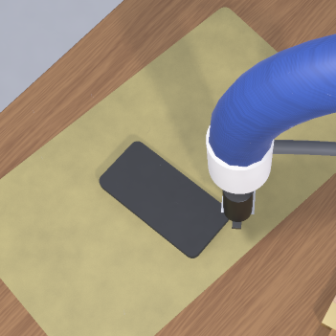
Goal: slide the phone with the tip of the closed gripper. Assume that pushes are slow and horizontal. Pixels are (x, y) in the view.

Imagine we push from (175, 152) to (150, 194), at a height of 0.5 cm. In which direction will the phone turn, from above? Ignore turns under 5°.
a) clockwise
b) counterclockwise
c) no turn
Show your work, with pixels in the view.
In the view, it goes mostly down.
The center of mass is at (164, 198).
The push's line passes left of the center of mass.
Pushing down, left of the center of mass, turns it counterclockwise.
Answer: b
